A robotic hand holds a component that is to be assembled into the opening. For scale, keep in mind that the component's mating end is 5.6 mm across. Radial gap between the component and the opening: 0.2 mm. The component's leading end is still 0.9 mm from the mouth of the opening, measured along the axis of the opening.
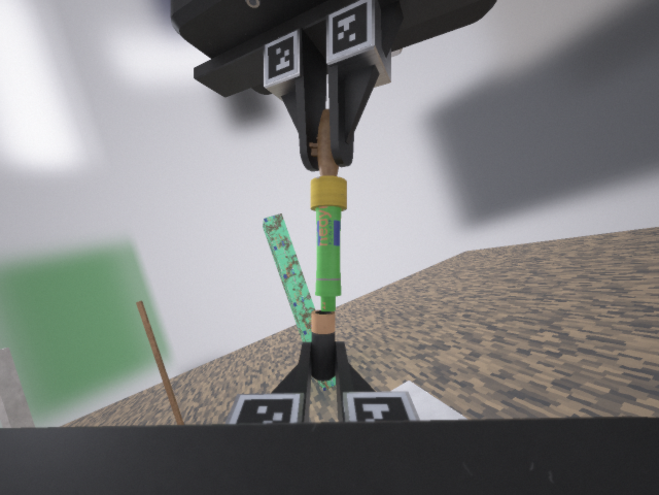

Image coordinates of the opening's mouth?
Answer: (323, 312)
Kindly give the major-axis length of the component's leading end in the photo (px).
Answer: 15 px
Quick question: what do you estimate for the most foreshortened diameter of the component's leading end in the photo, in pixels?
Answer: 3 px
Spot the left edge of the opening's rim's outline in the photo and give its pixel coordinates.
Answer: (315, 312)
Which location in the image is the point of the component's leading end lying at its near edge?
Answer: (328, 311)
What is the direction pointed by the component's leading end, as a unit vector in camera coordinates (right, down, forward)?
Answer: [0.00, 1.00, -0.06]
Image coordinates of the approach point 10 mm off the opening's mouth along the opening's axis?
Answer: (323, 285)
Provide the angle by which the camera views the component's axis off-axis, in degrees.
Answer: 80 deg
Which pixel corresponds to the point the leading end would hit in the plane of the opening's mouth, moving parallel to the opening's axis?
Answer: (328, 312)
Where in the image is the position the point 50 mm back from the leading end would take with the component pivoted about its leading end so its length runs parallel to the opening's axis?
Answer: (328, 177)
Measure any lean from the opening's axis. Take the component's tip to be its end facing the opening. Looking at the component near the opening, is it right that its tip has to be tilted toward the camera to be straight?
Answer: No
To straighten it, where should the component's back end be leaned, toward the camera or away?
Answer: It should be leaned toward the camera.
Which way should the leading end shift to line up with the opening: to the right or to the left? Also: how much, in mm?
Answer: left, 1.9 mm
